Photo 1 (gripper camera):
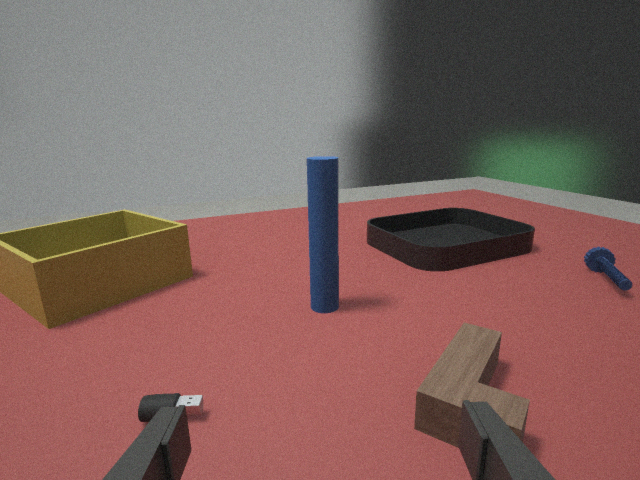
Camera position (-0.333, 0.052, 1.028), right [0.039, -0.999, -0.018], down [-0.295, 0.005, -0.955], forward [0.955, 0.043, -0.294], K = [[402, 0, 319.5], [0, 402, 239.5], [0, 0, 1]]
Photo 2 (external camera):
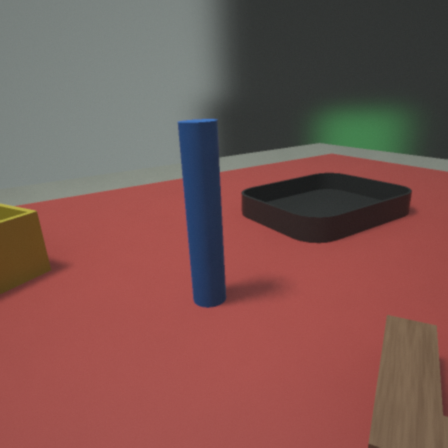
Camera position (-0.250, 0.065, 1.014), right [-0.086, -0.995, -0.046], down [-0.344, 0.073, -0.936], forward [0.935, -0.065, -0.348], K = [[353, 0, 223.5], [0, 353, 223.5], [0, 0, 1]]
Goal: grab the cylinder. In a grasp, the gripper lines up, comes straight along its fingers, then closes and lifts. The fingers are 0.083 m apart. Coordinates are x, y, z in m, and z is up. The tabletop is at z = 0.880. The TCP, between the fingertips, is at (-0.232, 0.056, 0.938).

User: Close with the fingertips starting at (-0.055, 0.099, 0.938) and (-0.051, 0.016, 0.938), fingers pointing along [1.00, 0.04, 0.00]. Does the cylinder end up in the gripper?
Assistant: No.
